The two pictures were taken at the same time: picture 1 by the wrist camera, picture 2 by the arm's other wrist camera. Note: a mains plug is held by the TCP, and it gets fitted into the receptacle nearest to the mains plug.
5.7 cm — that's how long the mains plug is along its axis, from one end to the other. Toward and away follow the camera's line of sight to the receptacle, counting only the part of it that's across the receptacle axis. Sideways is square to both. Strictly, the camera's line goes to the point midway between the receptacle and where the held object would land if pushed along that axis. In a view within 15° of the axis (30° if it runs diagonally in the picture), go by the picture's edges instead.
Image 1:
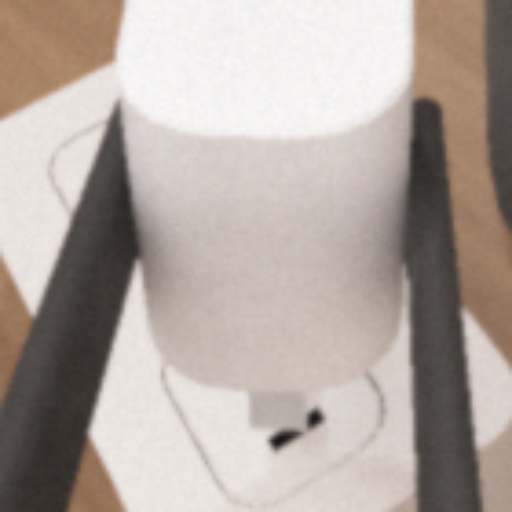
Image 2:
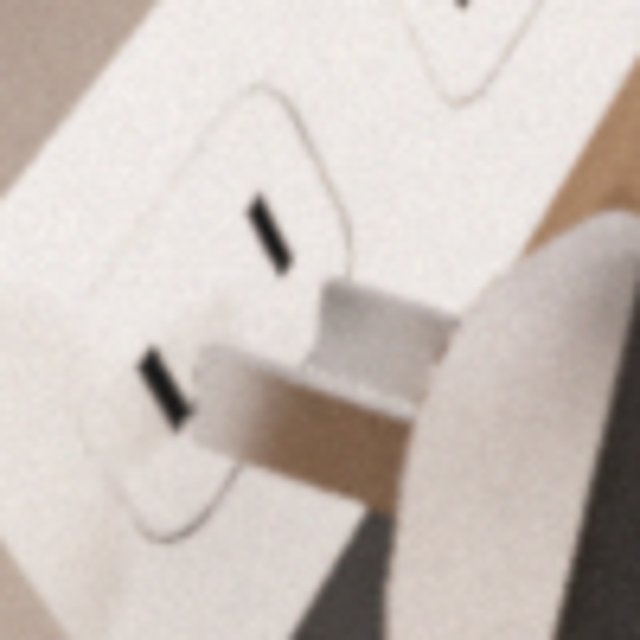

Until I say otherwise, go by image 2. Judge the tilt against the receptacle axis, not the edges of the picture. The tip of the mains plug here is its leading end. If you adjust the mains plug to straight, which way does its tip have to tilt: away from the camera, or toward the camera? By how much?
Away from the camera, 5.4 degrees
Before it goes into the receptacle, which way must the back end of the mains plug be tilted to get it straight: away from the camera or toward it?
The back end must be tilted 5.4° toward the camera.
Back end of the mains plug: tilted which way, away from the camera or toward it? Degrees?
Away from the camera, 5.4°
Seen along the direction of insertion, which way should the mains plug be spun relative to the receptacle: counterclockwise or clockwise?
It should be spun counterclockwise.
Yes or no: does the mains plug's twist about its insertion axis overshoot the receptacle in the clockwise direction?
Yes
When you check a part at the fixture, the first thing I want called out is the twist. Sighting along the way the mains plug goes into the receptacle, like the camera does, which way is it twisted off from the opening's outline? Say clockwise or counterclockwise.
clockwise
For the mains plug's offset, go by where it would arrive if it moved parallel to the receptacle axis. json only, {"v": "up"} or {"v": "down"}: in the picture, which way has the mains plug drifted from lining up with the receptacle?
{"v": "down"}
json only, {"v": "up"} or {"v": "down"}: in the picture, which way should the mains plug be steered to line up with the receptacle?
{"v": "up"}
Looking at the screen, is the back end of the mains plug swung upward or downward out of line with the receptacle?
downward
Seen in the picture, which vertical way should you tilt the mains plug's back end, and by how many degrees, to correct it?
Up, 7.6°
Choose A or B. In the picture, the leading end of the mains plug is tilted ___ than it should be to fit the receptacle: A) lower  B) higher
B
